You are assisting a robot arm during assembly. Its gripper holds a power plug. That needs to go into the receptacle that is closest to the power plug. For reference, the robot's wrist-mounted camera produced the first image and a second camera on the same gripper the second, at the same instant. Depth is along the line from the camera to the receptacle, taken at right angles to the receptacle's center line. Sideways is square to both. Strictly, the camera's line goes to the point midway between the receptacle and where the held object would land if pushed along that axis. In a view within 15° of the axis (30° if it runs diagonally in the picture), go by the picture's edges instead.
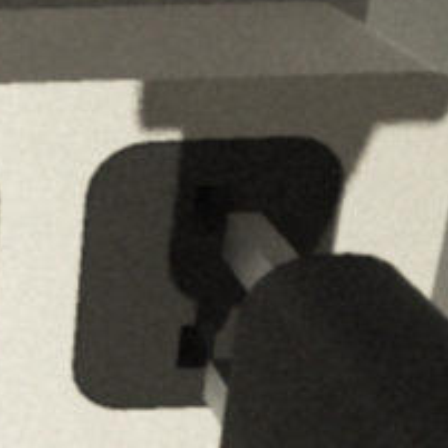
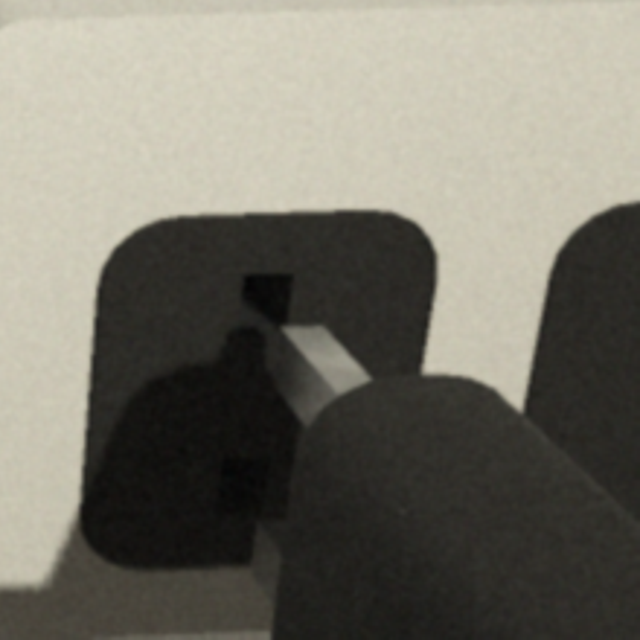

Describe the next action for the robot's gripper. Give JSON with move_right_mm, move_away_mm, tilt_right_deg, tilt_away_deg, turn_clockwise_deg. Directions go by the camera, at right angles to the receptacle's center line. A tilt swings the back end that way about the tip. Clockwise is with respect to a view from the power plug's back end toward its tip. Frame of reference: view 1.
{"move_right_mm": -0.6, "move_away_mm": 0.8, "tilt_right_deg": 0, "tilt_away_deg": 0, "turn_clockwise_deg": 0}
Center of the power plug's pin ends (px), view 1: [228, 305]
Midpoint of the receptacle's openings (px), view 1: [204, 279]
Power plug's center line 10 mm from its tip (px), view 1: [272, 367]
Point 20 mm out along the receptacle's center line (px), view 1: [291, 401]
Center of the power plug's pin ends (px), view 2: [282, 449]
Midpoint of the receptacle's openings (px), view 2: [253, 399]
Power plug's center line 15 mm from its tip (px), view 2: [374, 573]
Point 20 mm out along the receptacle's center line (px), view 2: [367, 554]
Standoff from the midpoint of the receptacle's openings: 6.1 mm
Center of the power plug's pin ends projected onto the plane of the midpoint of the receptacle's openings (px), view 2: [252, 407]
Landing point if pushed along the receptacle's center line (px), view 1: [205, 273]

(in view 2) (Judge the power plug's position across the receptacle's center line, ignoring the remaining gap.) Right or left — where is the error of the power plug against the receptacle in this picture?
Left

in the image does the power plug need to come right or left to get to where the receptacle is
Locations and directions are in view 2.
right
